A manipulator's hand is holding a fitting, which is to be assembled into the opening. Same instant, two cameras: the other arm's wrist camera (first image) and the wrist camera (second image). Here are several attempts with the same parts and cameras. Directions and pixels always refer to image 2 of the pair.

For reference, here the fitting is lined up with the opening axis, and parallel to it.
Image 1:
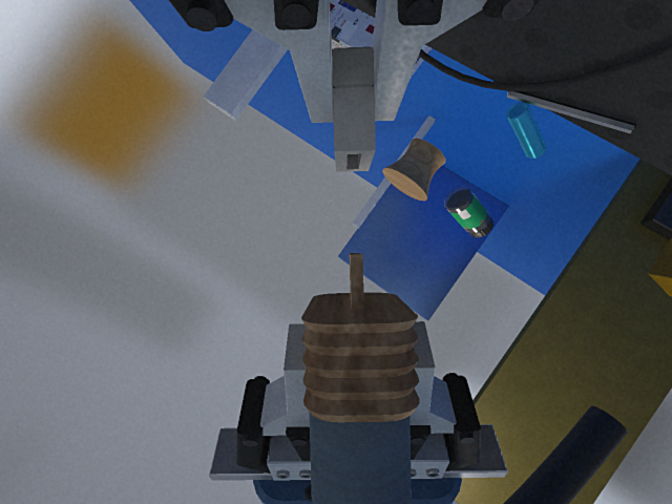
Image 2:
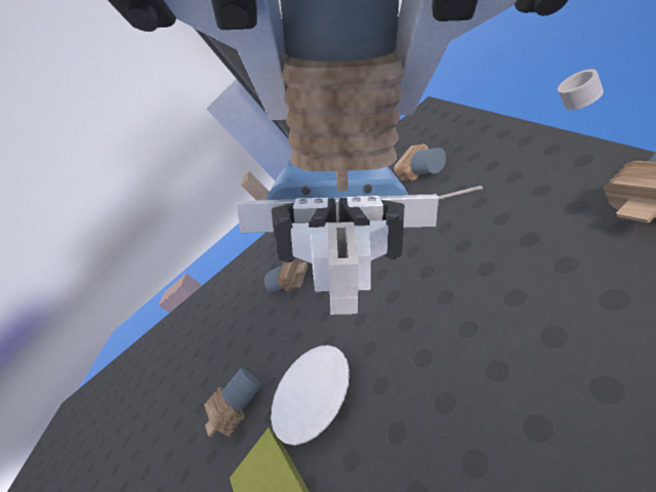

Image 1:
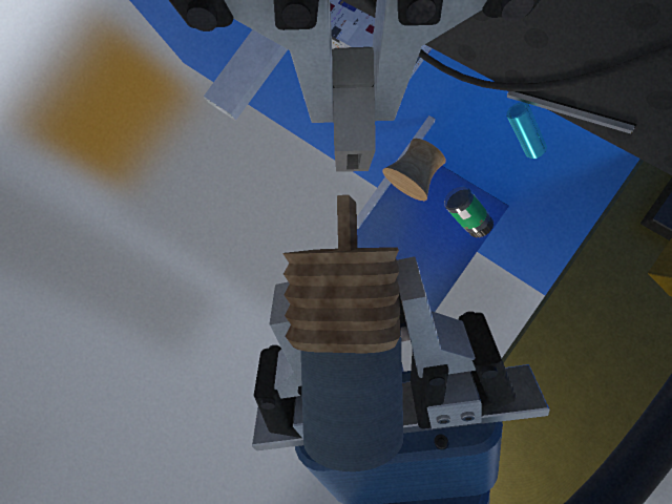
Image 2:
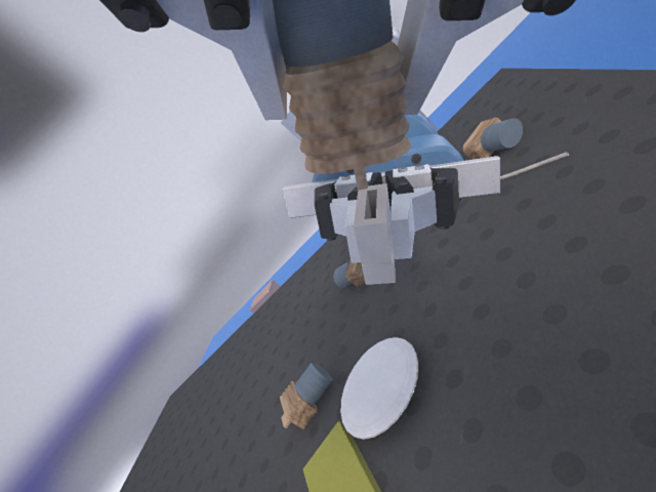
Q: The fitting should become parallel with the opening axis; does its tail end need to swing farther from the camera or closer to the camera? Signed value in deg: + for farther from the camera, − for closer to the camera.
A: 0
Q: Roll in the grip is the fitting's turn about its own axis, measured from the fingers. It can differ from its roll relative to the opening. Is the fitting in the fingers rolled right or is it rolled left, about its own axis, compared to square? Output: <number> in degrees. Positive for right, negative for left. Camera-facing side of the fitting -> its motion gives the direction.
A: 0
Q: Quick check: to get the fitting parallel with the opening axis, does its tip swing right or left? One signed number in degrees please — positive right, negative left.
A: 0
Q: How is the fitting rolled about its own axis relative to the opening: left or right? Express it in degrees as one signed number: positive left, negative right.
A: -8
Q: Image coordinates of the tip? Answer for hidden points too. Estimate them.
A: (360, 176)
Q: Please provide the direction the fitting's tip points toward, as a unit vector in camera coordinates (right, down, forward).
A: [0.21, 0.79, 0.58]
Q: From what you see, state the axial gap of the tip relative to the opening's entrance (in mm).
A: 9.5 mm
